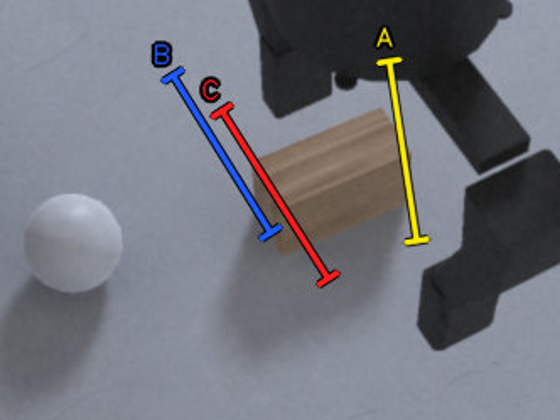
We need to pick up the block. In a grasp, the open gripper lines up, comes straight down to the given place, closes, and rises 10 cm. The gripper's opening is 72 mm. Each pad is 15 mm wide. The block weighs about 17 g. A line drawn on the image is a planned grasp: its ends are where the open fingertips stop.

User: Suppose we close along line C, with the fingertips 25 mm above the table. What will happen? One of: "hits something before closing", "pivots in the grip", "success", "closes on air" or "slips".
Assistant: success
